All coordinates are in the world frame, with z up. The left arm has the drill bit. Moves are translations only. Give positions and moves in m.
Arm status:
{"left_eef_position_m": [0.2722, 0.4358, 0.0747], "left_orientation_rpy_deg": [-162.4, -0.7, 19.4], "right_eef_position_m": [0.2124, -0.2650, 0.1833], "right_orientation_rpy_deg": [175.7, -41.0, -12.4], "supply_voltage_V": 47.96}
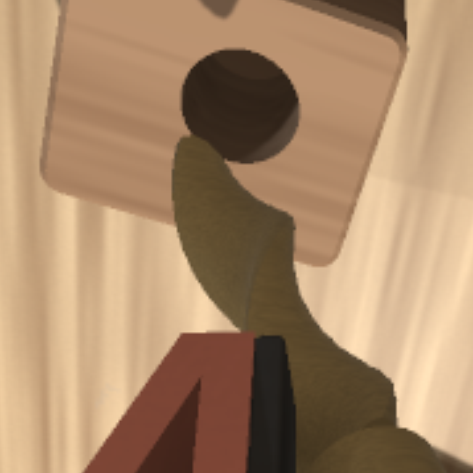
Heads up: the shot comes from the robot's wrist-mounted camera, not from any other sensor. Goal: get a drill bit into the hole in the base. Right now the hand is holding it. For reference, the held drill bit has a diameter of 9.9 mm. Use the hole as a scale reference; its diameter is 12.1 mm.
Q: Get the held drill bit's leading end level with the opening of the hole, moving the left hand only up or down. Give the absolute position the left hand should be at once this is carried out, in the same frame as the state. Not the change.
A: [0.2722, 0.4358, 0.0596]
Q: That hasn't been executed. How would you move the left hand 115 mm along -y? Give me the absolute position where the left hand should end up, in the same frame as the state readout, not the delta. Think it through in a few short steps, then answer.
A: Now at [0.2722, 0.4358, 0.0747]
Move by [0.0000, -0.1150, 0.0000]
x: 0.2722 + 0.0000 = 0.2722
y: 0.4358 - 0.1150 = 0.3208
z: 0.0747 + 0.0000 = 0.0747
Answer: [0.2722, 0.3208, 0.0747]
